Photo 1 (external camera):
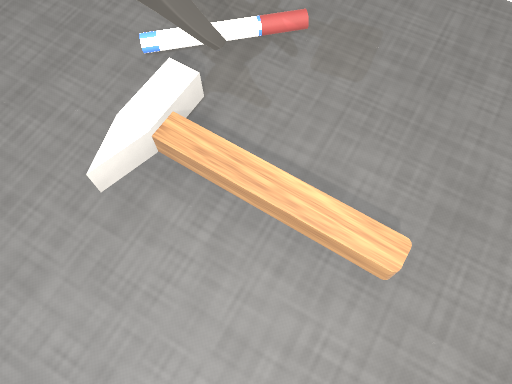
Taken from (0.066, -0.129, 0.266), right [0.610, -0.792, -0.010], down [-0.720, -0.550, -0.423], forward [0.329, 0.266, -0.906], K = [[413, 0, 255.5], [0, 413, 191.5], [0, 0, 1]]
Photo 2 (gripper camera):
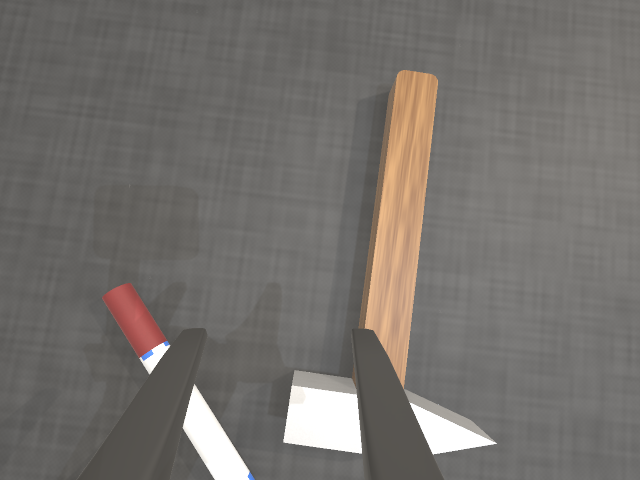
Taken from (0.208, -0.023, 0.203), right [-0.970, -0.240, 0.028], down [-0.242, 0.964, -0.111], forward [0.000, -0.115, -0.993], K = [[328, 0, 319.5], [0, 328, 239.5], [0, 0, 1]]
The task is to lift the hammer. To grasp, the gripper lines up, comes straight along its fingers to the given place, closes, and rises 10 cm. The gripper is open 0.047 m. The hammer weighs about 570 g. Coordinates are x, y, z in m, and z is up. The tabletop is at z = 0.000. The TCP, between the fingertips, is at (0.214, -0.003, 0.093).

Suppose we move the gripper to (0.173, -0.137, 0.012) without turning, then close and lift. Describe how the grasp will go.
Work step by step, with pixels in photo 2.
Open fingertips: (373, 110) and (449, 112)
Their height above the table: 0.012 m
Way in: clear.
The fingers overlap it by 0.015 m from their tips.
Width at the pads: 0.026 m
Once gripped, the pads press on it about 10° from head-on.
Weight: about 570 g
Center of mass: (370, 393)
That's more twist than the pads can resist.
Answer: It swings in the fingers, since they grip too far from its center of mass.

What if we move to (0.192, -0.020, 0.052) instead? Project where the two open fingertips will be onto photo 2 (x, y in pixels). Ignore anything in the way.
(292, 292) and (395, 292)

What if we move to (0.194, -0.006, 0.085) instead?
(271, 336) and (405, 336)

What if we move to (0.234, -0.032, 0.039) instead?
(218, 247) and (313, 248)

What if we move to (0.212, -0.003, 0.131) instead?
(157, 365) and (382, 364)
